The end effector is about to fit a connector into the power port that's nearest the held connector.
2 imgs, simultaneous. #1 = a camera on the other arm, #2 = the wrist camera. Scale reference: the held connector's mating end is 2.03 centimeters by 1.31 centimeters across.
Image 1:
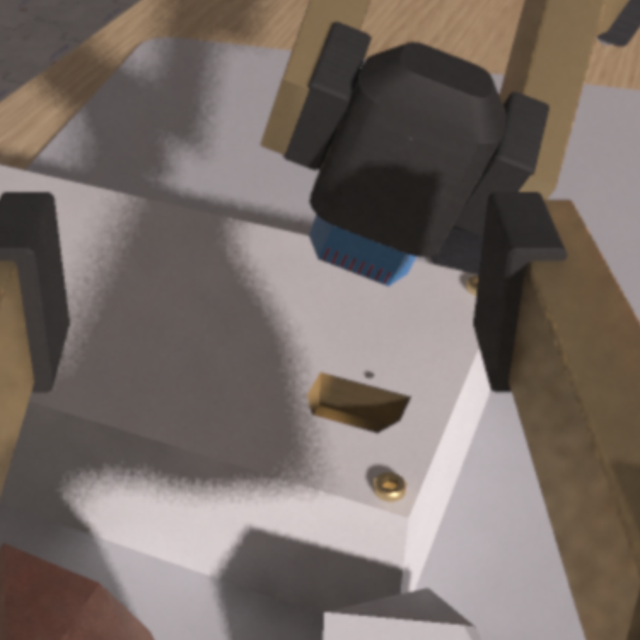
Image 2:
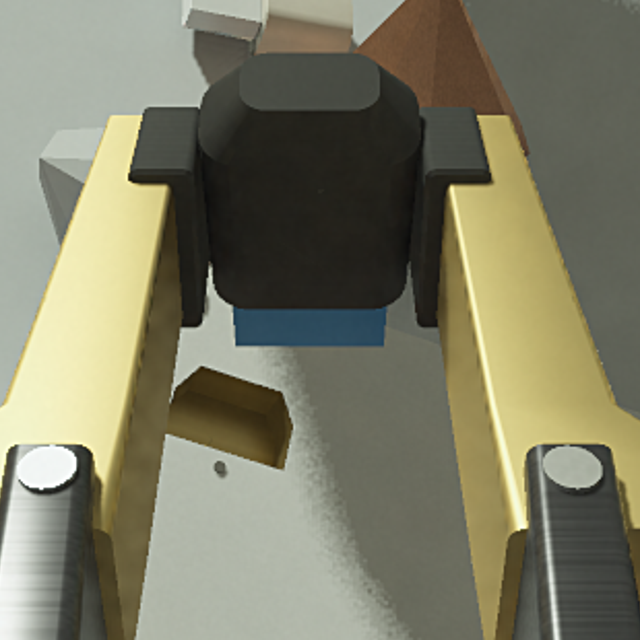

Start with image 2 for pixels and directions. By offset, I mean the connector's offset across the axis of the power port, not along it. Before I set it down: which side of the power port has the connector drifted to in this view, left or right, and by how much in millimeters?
Right, 1.1 millimeters
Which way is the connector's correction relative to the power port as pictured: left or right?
Left
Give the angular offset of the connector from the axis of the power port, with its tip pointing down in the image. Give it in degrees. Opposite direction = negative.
7
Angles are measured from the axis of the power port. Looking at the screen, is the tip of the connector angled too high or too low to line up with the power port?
Too low
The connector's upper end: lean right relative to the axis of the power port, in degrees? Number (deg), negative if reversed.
-18
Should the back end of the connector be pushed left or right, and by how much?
Right, 18°
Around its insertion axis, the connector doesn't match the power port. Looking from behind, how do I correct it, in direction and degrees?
Clockwise by 10°
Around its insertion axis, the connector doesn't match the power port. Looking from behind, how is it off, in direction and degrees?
Counter-clockwise by 10°
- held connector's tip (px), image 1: (358, 251)
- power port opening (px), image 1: (355, 403)
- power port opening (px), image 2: (232, 414)
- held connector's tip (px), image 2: (309, 309)
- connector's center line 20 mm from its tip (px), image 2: (309, 217)
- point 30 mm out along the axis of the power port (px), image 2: (284, 333)
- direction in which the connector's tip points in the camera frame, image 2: [0.00, 0.66, 0.75]
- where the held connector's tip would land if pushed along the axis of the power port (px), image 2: (239, 416)
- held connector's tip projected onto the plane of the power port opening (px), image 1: (350, 402)
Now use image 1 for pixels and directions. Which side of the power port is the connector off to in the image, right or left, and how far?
Left, 1.1 mm
